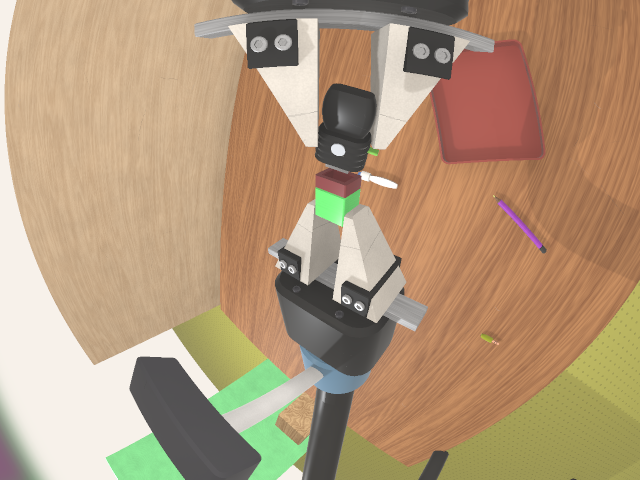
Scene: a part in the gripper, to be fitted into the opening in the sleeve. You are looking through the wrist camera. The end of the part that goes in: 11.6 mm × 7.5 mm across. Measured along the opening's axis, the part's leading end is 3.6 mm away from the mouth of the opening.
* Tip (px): (338, 165)
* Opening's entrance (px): (338, 175)
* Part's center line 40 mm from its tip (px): (352, 94)
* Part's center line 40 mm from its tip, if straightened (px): (342, 85)
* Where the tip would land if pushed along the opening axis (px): (338, 172)
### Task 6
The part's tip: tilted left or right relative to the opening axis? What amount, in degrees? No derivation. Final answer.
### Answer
Left, 5.8°
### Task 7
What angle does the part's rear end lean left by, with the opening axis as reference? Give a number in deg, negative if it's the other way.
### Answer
-5.8
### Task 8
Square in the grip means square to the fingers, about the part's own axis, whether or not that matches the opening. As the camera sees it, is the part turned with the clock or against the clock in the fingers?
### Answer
with
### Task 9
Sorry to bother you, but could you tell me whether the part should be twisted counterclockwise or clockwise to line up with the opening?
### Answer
Clockwise
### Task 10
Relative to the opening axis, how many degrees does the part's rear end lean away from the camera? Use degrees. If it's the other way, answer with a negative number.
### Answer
-19.5
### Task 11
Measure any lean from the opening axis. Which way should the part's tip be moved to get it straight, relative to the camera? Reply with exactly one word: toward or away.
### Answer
toward
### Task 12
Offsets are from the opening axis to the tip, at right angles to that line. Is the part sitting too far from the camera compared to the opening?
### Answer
Yes
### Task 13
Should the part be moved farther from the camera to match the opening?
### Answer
No
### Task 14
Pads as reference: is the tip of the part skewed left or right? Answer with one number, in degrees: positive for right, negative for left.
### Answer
-4.5
